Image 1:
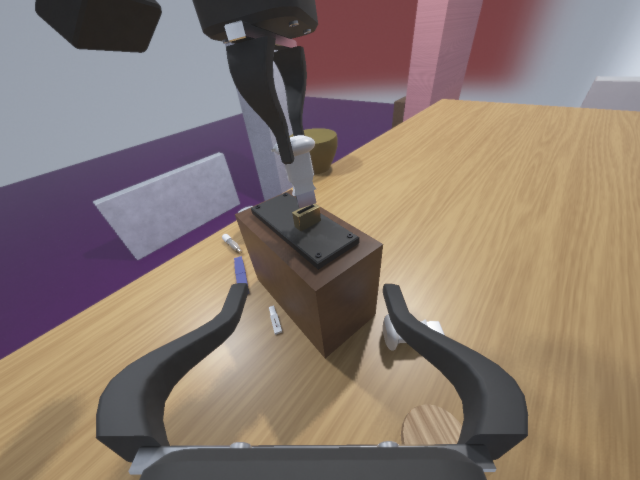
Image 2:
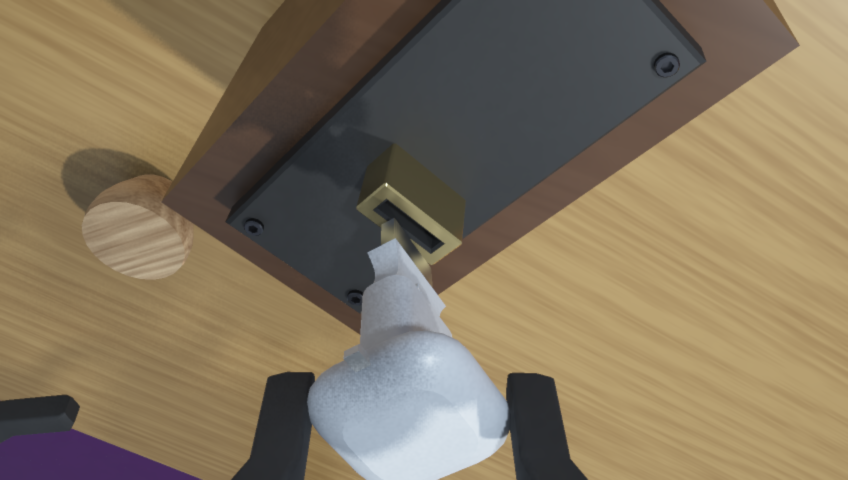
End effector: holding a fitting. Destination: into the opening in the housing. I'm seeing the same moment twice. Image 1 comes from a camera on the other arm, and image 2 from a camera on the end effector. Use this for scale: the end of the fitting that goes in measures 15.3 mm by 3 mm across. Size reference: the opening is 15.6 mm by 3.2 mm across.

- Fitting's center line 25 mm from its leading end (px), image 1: x=300, y=176

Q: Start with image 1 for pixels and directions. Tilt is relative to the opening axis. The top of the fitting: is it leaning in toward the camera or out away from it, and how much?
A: Out away from the camera, 9 degrees
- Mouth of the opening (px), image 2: x=409, y=227
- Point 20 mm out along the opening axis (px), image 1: x=303, y=187

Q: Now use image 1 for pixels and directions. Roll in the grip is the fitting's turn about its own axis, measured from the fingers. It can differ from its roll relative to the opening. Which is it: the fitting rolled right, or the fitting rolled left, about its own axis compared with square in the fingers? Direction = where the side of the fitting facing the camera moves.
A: Right
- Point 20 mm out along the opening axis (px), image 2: x=397, y=293
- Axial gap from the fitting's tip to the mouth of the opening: 3.9 mm

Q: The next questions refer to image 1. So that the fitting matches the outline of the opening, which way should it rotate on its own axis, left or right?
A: Right

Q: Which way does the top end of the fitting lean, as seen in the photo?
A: Left
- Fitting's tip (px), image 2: x=406, y=245
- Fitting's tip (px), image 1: x=307, y=205
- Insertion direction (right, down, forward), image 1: [0.08, 0.77, 0.64]

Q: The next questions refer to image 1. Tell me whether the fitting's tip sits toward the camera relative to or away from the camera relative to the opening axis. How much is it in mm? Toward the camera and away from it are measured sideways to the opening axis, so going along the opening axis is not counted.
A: Toward, 0.6 mm
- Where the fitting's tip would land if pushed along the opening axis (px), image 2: x=409, y=233
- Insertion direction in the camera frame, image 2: [0.10, -0.65, 0.75]
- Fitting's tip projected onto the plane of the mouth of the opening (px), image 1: x=308, y=209
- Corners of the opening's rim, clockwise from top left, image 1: x=297, y=212, x=312, y=204, x=314, y=206, x=299, y=213
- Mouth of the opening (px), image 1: x=305, y=209

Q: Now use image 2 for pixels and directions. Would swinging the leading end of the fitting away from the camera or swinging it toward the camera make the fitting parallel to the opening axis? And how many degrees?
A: Toward, 8 deg

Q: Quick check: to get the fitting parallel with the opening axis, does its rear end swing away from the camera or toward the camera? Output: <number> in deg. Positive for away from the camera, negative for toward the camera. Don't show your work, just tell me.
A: +8

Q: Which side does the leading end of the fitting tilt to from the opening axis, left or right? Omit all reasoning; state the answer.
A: Left

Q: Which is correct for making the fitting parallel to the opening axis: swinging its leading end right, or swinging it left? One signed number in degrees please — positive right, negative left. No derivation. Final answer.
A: +6
